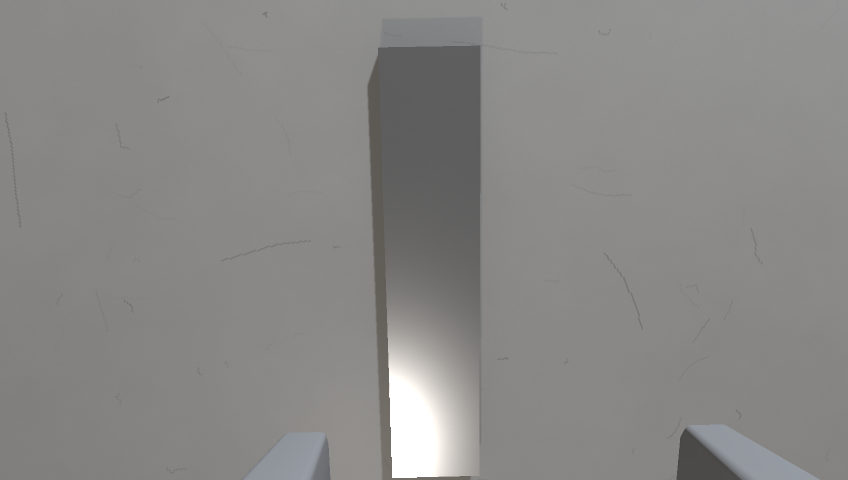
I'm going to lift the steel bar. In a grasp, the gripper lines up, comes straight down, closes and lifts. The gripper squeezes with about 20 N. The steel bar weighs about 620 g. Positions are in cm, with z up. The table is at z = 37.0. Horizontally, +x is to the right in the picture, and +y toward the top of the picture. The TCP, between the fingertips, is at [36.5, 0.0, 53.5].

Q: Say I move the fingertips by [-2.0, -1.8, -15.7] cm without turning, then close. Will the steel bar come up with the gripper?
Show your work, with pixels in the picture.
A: Open fingertips: [330, 279] and [469, 277]
Their height above the table: 0.8 cm
Way in: a finger hits the steel bar at [472, 297].
Answer: No.

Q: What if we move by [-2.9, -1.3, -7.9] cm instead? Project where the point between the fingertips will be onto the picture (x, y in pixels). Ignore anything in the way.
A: [359, 347]

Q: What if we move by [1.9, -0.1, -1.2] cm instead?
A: [604, 439]
